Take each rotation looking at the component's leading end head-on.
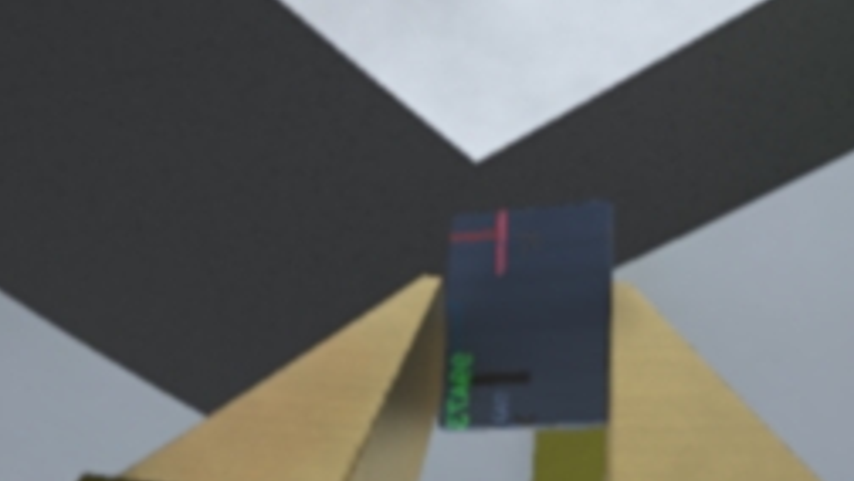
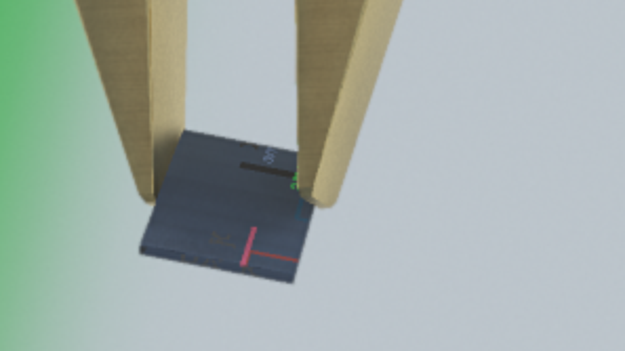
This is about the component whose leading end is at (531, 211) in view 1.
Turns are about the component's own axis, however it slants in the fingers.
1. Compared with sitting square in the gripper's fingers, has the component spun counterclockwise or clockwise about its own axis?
clockwise
